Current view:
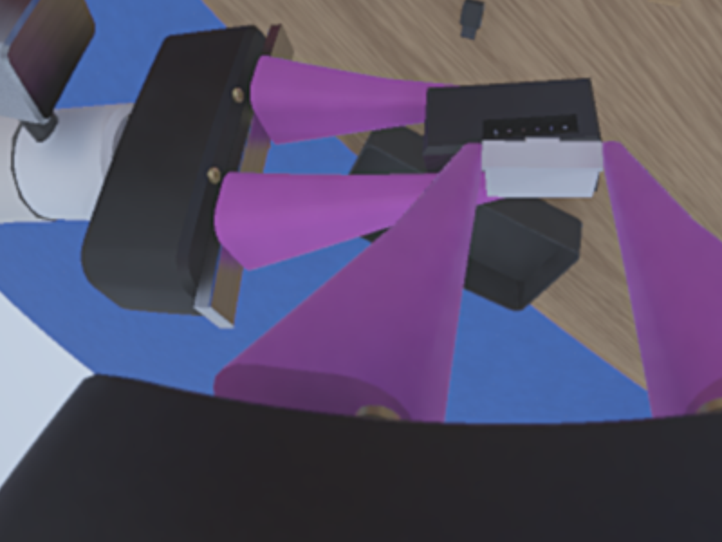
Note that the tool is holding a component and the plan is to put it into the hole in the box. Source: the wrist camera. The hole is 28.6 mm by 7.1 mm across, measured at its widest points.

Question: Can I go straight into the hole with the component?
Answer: No. Tilt the component's rear end 2.8° to the left and 8.2° away from the viewer, pivoting on its leading end. Twist it 3.6° anticlockwise, as seen from its rear end. Shift the component 0.0020 m to the left and 0.0231 m away from the viewer. Then guide it straight in.

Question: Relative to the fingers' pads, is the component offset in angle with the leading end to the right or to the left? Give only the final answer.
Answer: Left

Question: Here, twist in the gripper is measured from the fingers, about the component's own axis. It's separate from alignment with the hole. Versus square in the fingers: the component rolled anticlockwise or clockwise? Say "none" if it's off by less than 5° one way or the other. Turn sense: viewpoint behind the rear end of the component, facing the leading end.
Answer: none

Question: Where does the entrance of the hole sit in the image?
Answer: [530, 126]

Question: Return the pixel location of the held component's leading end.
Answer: [539, 186]

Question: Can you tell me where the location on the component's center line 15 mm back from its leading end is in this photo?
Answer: [541, 161]

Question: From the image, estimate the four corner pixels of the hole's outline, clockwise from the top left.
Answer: [482, 120], [576, 113], [579, 132], [482, 138]

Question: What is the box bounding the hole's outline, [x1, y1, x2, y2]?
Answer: [482, 113, 579, 138]

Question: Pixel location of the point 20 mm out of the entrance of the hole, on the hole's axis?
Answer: [528, 81]

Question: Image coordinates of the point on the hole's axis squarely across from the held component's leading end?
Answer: [530, 120]

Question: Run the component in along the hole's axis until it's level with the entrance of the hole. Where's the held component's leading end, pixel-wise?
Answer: [539, 191]

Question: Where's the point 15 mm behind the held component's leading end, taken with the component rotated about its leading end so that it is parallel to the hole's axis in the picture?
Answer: [538, 154]
